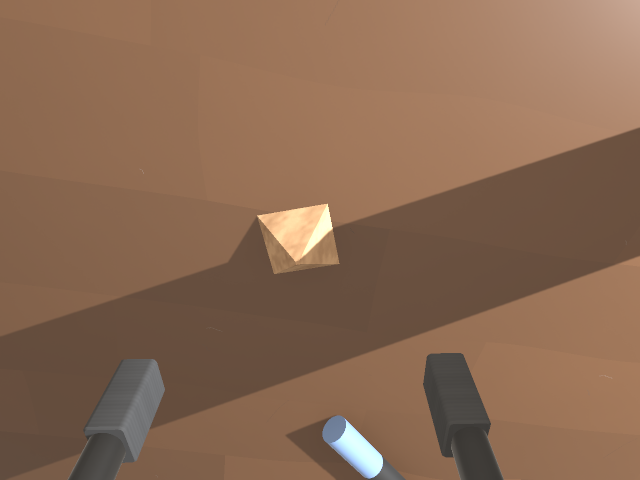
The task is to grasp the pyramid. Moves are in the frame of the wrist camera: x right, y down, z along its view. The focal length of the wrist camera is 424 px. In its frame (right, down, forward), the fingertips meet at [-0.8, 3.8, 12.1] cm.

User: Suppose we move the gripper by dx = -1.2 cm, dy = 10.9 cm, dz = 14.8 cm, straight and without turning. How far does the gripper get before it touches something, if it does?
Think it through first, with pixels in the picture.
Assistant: Path of the gripper's tip: [292, 372] to [288, 471]
Height above the table: 7.7 cm to 0.2 cm
After 15.1 cm, a finger hits the marker at [355, 460].
Answer: About 15.1 cm
